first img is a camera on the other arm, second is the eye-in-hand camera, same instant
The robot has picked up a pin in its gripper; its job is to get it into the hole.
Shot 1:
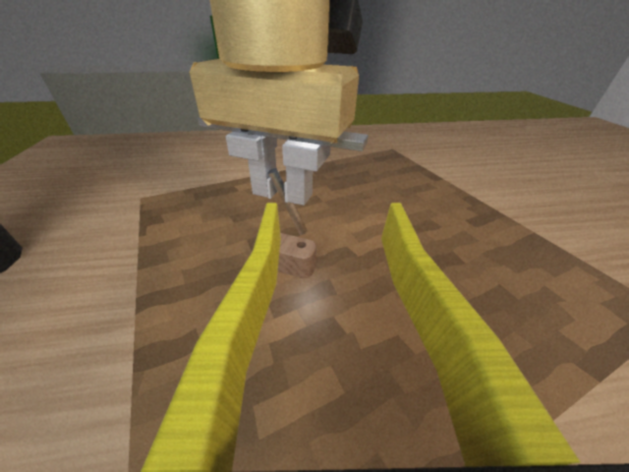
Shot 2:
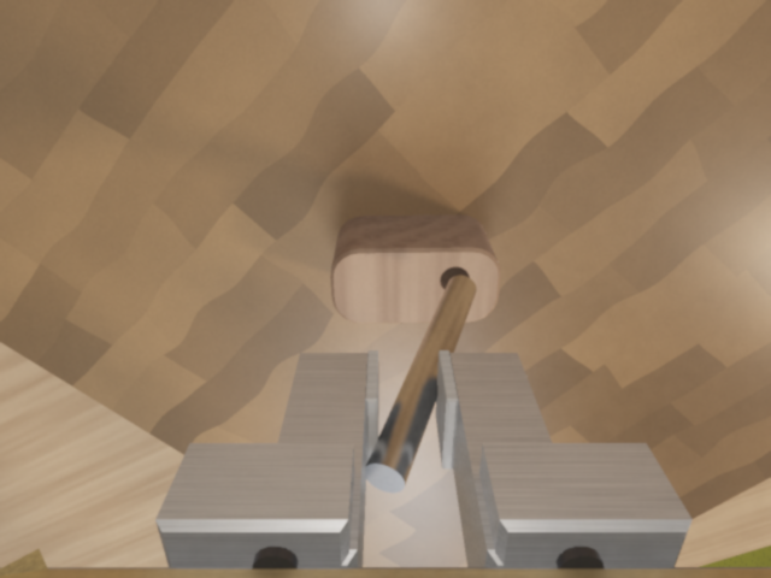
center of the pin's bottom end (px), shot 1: [303, 231]
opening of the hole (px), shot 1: [301, 244]
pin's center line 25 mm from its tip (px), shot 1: [292, 209]
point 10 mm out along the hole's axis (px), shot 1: [301, 236]
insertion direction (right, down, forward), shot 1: [-0.01, 0.76, 0.65]
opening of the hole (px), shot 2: [454, 280]
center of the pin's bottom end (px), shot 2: [462, 287]
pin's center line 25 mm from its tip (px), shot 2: [437, 347]
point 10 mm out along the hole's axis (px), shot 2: [459, 297]
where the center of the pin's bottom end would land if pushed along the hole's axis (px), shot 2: [456, 267]
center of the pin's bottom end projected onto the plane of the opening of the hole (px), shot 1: [303, 242]
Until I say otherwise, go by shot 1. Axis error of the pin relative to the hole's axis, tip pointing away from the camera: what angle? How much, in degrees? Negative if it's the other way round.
-1
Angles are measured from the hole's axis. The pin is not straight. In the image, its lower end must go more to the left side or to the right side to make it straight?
left
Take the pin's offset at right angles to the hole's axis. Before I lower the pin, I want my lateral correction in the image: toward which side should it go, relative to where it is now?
The left.
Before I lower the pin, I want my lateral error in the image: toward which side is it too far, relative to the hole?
The right.
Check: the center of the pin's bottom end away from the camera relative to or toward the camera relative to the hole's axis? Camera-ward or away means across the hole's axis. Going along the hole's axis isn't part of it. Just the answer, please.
away
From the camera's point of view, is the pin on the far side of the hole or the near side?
The far side
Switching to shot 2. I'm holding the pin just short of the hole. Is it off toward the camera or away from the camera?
It's off toward the camera.
